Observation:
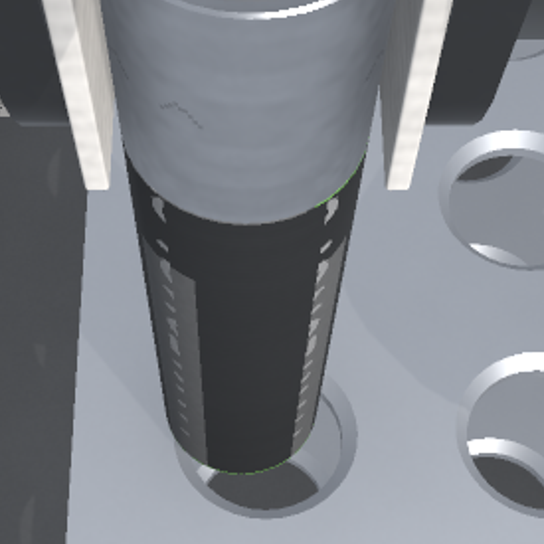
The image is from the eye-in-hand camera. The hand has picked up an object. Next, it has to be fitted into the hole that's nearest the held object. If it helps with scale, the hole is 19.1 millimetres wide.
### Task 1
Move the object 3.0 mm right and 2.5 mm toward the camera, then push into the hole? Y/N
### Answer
Yes. It's already straight, so go ahead.
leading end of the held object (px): (241, 404)
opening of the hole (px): (265, 432)
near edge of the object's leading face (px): (239, 475)
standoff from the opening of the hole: 2.4 mm
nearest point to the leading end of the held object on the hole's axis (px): (266, 424)
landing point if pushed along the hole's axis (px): (241, 414)
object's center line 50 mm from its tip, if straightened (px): (239, 72)
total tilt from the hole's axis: 2 degrees
